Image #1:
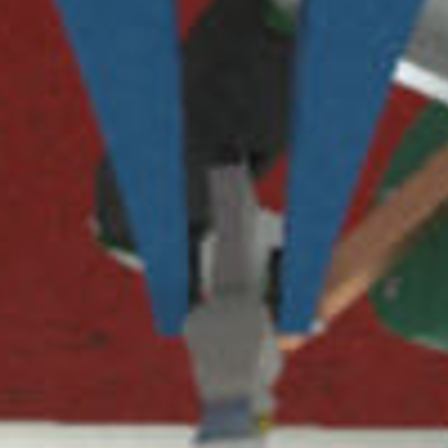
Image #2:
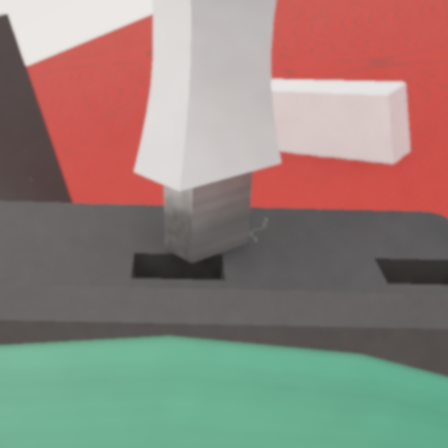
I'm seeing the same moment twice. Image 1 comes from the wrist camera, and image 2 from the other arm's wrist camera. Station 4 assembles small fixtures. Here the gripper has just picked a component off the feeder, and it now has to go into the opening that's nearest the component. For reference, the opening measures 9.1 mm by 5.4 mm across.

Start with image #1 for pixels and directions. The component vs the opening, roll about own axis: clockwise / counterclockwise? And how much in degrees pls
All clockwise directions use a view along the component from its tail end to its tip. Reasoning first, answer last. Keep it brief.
Across its tip, its midline runs from [222, 152] to [244, 149]
Matched to the opening, that would run from [224, 148] to [243, 154]
So it's rolled about 40° counterclockwise
Answer: counterclockwise, 40°
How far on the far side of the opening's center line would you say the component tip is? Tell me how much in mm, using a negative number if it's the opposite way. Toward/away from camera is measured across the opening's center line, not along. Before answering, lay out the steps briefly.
Image #1: tip at [233, 151], opening at [244, 164]
Image #2: tip at [206, 246], opening at [178, 266]
Let g be the gap along the axis, d the offset away from image #1's camera, and s the offset to the right in image #1
s ≈ -1.9 mm
In image #1 it looks -2.6 mm out along the axis: 0.79 g + 0.61 d = -2.6
In image #2 it looks 2.1 mm out along the axis: 0.88 g - 0.25 d - 0.4 s = 2.1
Solving: g = 0.2 mm, d = -4.6 mm
Answer: -4.6
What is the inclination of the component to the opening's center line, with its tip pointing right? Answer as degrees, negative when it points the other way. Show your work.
Tip at [233, 151]
50 mm back along its center line: [234, 392]
If it were straight, that would be at [245, 393]
The difference has a component of 10.4 px left
At about 6.11 px/mm, that's 10.4 / 6.11 = 1.7 mm
Its tail end leans asin(1.7 / 50) = 2° that way, so its tip points right
Answer: 2
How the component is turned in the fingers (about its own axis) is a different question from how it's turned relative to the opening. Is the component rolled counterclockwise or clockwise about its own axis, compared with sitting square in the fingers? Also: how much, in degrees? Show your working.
Across its tip, its midline runs from [222, 152] to [244, 149]
Square in the fingers, that would run from [222, 151] to [244, 151]
So it's rolled about 12° counterclockwise
Answer: counterclockwise, 12°
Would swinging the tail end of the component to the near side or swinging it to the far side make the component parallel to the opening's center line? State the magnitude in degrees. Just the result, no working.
0°
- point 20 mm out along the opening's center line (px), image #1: [249, 253]
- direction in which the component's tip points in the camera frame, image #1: [0.00, -0.86, 0.51]
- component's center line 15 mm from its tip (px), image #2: [211, 102]
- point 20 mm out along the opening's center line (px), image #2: [183, 60]
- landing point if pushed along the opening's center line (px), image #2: [206, 248]
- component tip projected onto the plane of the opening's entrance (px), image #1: [233, 150]
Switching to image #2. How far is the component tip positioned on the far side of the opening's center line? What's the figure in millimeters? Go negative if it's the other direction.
4.1
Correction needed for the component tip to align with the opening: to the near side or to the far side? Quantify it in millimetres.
near side, 4.1 mm
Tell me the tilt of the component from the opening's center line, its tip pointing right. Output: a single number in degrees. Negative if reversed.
1
